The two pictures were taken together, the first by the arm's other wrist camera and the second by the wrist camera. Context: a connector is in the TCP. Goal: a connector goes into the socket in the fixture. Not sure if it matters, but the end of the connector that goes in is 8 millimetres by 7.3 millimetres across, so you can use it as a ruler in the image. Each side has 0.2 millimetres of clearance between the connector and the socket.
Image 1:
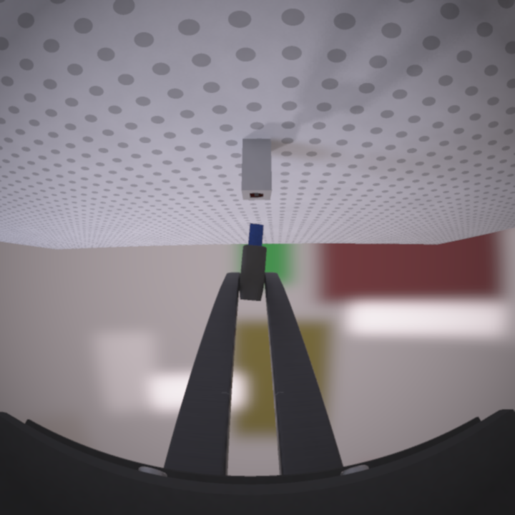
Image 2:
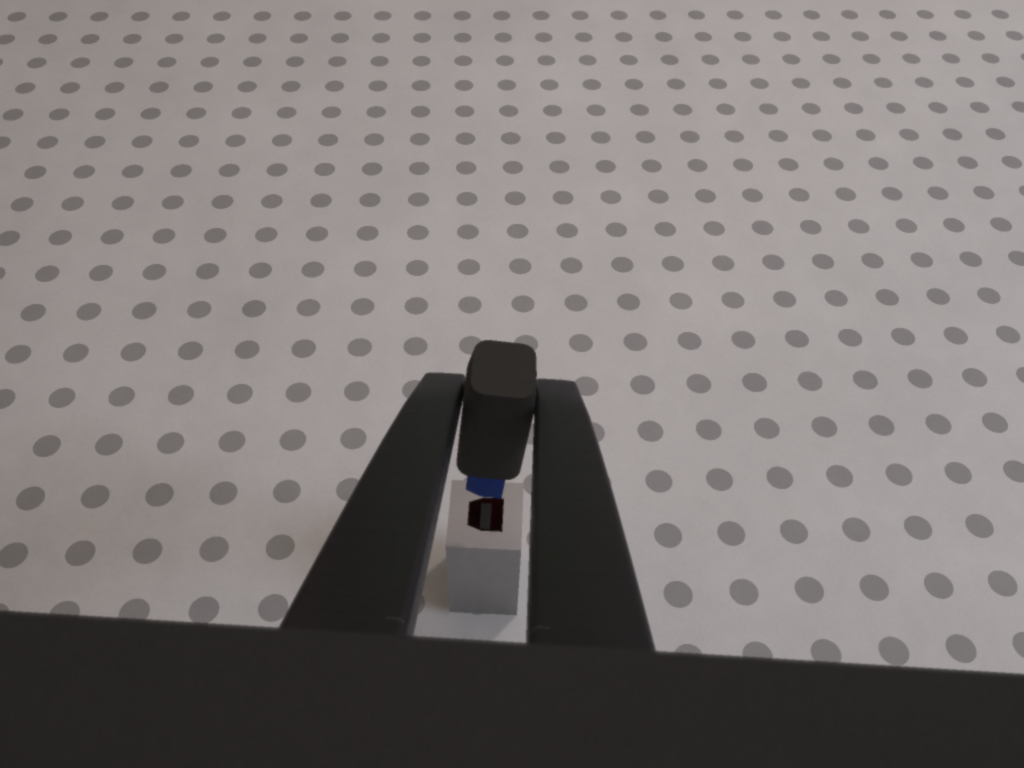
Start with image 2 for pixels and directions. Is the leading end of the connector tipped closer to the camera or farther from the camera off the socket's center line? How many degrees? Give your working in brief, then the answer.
Leading end at [484, 479]
30 mm back along its center line: [498, 399]
If it were straight, that would be at [485, 387]
The difference has a component of 10.8 px closer to the camera
At about 4.49 px/mm, that's 10.8 / 4.49 = 2.4 mm
Its back end leans asin(2.4 / 30) = 5° that way, so its leading end points farther from the camera
So: farther, 5°
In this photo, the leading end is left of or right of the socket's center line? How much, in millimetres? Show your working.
Leading end at [484, 479], socket at [485, 514]
Gap along the axis ≈ 18.0 mm
Pushed straight in, it lands at [484, 524]
Its miss has a component of 0.9 px left
Scale that way ≈ 4.6 px/mm
Offset = 0.9 / 4.6 = 0.2 mm
So: left, 0.2 mm
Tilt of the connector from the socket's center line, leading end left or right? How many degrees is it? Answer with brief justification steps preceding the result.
Leading end at [484, 479]
30 mm back along its center line: [498, 399]
If it were straight, that would be at [485, 387]
The difference has a component of 13.6 px right
At about 5.68 px/mm, that's 13.6 / 5.68 = 2.4 mm
Its back end leans asin(2.4 / 30) = 5° that way, so its leading end points left
So: left, 5°
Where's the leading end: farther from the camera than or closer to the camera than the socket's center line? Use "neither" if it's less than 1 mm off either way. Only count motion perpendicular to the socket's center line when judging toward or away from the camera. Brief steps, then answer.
Image 2: leading end at [484, 479], socket at [485, 514]
Image 1: leading end at [256, 225], socket at [256, 195]
Let g be the gap along the axis, d the offset away from image 2's camera, and s the offset to the right in image 2
s ≈ -0.2 mm
In image 2 it looks 6.9 mm out along the axis: 0.51 g + 0.86 d = 6.9
In image 1 it looks 16.2 mm out along the axis: 0.95 g + 0.32 d + 0.02 s = 16.2
Solving: g = 17.9 mm, d = -2.6 mm
So: closer
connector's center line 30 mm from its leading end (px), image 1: [252, 281]
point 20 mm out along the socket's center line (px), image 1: [256, 230]
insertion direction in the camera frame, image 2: [-0.03, 0.62, 0.79]
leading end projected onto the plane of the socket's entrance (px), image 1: [256, 193]
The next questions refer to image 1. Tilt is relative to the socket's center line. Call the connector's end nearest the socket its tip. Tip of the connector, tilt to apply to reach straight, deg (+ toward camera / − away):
4°
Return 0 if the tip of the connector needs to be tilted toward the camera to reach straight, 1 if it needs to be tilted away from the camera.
0
